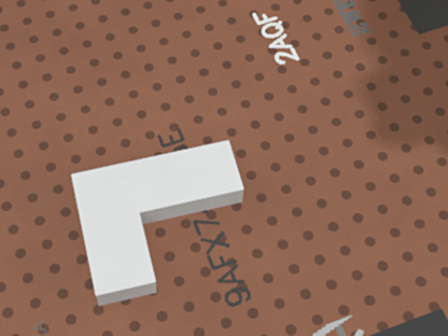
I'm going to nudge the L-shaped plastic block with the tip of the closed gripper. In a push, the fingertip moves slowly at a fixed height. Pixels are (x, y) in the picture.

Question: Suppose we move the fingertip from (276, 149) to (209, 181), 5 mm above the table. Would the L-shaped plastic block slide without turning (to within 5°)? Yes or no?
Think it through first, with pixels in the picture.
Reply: In the picture, it goes mostly left.
The center of mass is at (145, 209).
The push's line passes through the center of mass.
Pushing left, through the center of mass, slides it with almost no turn.
Answer: Yes
